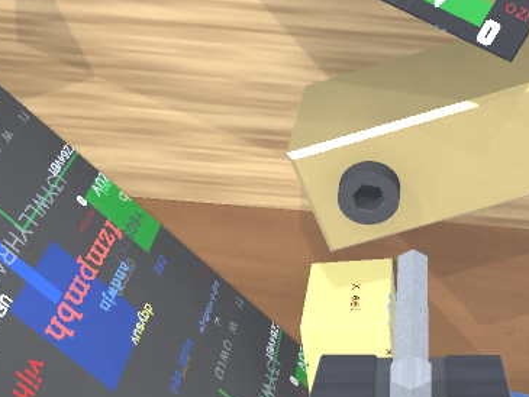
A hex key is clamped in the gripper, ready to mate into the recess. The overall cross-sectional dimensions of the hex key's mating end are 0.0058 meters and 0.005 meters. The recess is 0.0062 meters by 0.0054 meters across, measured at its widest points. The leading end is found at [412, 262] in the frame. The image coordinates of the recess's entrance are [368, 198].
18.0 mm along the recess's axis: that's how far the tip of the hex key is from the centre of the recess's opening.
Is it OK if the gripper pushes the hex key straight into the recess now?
No. Twist the hex key 19° anticlockwise, as seen from its rear end. Move the hex key 9 mm to the left. Then slide it straight in.
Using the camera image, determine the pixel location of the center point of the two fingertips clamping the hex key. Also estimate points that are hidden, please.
[410, 393]
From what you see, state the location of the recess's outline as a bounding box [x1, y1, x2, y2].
[353, 186, 383, 211]
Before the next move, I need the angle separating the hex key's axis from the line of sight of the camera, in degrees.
37°
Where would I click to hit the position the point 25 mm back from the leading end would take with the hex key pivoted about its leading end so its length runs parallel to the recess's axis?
[411, 376]
